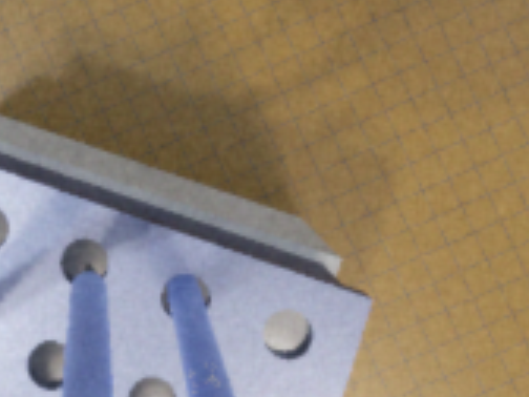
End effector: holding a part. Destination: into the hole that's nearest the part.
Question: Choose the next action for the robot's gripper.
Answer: It's lined up and straight, so slide it straight in.
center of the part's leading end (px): (89, 264)
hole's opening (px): (84, 263)
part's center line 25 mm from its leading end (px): (88, 296)
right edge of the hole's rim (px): (109, 266)
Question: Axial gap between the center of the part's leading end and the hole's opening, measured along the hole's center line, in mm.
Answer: Hard to tell at this size: about 0 to 23 mm. A closer look would help.
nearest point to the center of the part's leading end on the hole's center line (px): (84, 268)
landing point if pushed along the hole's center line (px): (89, 259)
